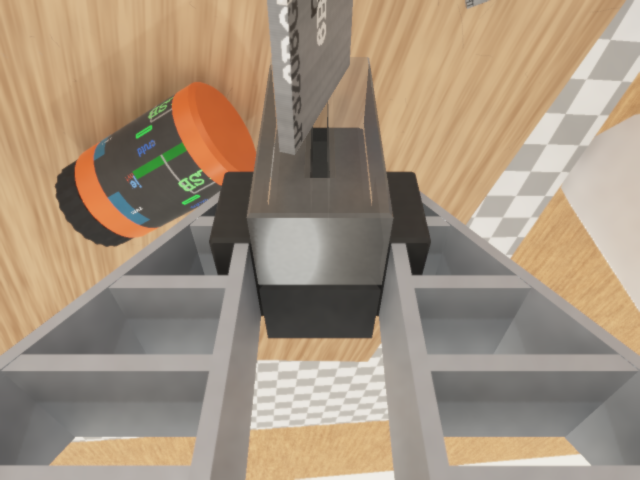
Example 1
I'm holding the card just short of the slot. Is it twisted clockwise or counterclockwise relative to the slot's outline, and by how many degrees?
Clockwise, 19 degrees.
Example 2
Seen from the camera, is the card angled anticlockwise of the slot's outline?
No
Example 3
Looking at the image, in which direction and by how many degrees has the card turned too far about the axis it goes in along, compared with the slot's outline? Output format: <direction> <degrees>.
clockwise 19
